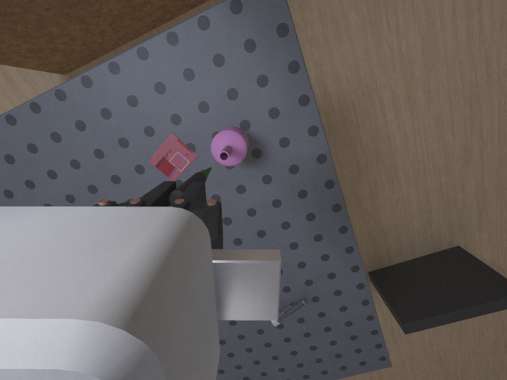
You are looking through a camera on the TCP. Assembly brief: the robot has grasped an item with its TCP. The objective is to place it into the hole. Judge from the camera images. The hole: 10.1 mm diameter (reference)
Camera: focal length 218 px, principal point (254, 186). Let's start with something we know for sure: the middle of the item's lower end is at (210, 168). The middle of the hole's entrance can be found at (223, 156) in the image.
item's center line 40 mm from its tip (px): (200, 178)
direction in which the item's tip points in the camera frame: [0.02, -0.29, 0.96]
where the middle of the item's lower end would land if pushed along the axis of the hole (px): (220, 155)

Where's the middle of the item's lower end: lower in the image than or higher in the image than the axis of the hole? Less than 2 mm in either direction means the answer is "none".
none

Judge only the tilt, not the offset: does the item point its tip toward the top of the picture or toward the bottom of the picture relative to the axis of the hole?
down

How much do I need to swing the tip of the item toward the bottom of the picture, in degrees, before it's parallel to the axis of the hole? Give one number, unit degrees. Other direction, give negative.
-3

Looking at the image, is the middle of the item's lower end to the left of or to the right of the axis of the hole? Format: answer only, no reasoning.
left

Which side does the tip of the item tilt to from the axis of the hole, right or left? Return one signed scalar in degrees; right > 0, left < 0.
1
